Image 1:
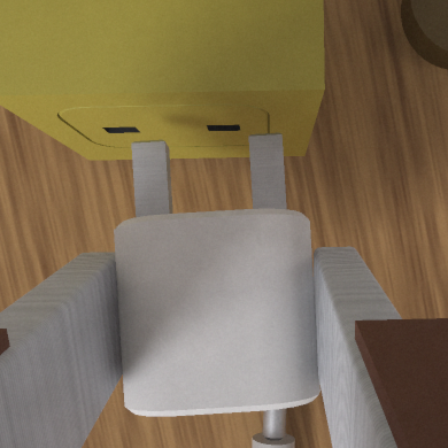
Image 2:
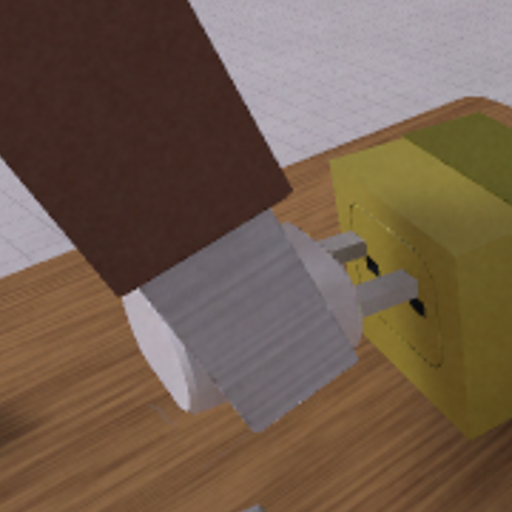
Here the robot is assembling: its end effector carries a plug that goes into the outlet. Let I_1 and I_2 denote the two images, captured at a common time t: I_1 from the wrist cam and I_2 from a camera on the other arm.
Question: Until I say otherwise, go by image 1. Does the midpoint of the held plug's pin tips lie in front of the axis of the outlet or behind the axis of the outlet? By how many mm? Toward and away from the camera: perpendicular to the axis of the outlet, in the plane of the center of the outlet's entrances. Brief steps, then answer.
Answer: Image 1: leading end at [207, 139], outlet at [172, 129]
Image 2: leading end at [385, 261], outlet at [394, 285]
Let g be the gap along the axis, d the offset away from image 1's camera, and s the offset to the right in image 1
s ≈ 7.0 mm
In image 1 it looks 1.7 mm out along the axis: 0.97 g + 0.25 d - 0.01 s = 1.7
In image 2 it looks -5.7 mm across the axis (down is positive): 0.71 d + 0.71 s = -5.7
Solving: g = 5.7 mm, d = -15.0 mm
Answer: In front, 15.0 mm
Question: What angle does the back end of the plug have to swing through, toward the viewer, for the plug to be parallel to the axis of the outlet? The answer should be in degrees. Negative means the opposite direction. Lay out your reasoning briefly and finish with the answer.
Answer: Leading end at [207, 139]
50 mm back along its center line: [223, 400]
If it were straight, that would be at [215, 397]
The difference has a component of 4.5 px toward the viewer
At about 1.2 px/mm, that's 4.5 / 1.2 = 3.8 mm
Its back end leans asin(3.8 / 50) = 4° that way, so its leading end points away from the viewer
Answer: -4
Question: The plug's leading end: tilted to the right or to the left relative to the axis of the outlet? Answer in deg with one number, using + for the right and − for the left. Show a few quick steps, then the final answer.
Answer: Leading end at [207, 139]
50 mm back along its center line: [223, 400]
If it were straight, that would be at [215, 397]
The difference has a component of 7.2 px to the right
At about 5.17 px/mm, that's 7.2 / 5.17 = 1.4 mm
Its back end leans asin(1.4 / 50) = 2° that way, so its leading end points to the left
Answer: -2
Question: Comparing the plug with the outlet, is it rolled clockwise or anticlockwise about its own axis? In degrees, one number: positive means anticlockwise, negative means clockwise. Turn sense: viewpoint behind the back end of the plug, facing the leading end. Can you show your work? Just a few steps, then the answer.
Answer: Across its leading end, its midline runs from [133, 143] to [281, 135]
Matched to the outlet, that would run from [133, 143] to [281, 135]
So it's rolled about 0°
Answer: 0
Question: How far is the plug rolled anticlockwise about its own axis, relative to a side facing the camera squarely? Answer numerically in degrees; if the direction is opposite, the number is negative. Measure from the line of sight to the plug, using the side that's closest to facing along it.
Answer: 6
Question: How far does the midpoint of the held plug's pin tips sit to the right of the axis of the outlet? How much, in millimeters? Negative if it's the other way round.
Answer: 7.0
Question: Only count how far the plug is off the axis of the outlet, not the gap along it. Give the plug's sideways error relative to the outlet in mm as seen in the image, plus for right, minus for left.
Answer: +7.0 mm
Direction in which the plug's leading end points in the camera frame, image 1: [-0.06, -1.00, 0.00]
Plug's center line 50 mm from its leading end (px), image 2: [156, 340]
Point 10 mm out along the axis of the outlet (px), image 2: [357, 300]
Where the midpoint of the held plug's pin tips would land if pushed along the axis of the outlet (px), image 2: [407, 253]
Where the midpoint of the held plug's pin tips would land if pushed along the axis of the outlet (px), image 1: [206, 108]
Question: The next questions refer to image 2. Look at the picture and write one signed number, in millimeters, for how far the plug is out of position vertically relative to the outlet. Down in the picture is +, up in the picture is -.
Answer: -6.0 mm
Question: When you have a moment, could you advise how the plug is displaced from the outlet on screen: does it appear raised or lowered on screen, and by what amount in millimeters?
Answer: Raised, 6.0 mm
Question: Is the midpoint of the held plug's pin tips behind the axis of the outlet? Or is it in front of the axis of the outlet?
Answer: In front
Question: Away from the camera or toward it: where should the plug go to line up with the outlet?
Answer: Away from it
